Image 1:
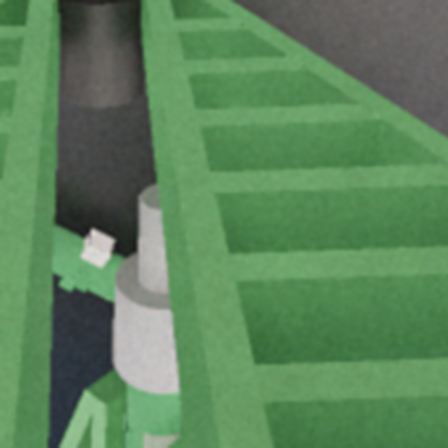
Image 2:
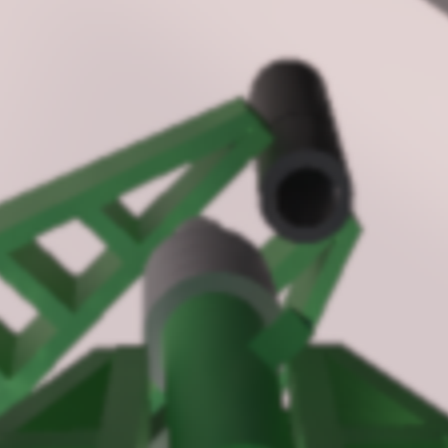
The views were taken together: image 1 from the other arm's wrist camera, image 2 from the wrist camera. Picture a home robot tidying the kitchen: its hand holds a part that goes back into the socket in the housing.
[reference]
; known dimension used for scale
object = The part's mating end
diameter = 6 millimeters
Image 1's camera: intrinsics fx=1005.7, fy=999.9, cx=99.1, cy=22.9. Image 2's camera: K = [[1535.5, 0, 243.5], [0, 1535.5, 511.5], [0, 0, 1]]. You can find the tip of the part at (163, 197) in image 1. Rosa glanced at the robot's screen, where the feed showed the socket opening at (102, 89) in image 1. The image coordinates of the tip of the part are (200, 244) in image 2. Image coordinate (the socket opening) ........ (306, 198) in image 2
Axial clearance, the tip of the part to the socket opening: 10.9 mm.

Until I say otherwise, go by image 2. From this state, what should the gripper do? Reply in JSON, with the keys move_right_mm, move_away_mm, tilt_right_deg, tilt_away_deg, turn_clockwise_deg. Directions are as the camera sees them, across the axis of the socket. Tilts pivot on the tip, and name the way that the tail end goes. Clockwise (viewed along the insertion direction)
{"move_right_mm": 11.3, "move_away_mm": -0.1, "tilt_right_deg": -3, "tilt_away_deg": 1, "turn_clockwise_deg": 0}
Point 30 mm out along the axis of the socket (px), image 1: (109, 283)
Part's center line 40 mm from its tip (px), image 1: (159, 433)
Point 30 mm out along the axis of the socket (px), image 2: (325, 305)
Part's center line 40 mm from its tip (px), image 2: (225, 411)
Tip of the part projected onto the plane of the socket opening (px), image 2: (200, 208)
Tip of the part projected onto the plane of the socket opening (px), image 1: (162, 118)
